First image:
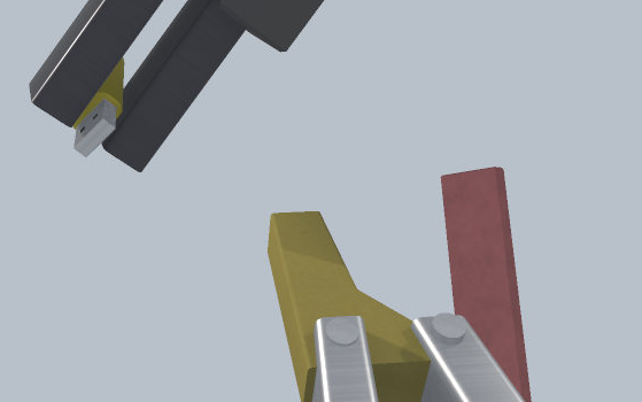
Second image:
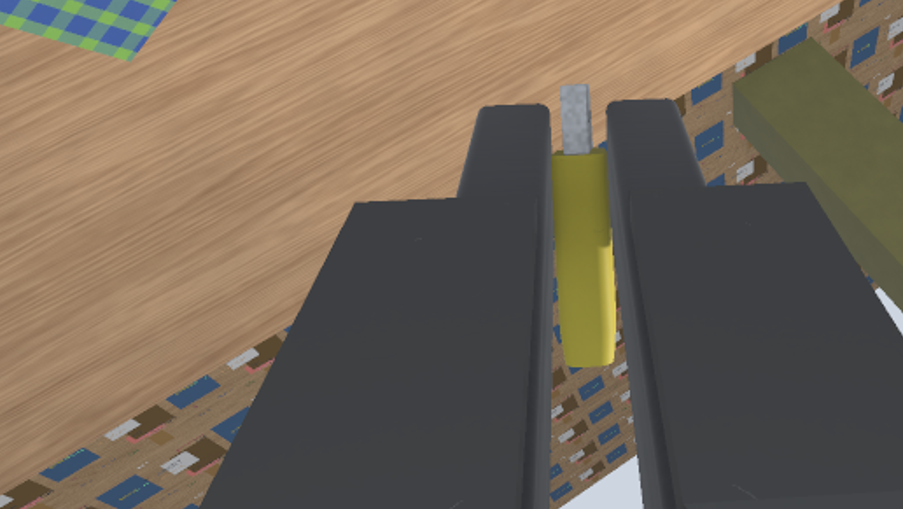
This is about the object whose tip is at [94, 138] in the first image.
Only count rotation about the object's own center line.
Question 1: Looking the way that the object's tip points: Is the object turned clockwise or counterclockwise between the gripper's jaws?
counterclockwise

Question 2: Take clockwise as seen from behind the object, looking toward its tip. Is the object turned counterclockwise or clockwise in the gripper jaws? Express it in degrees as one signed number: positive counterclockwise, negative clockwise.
5

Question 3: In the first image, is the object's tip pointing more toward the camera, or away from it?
toward
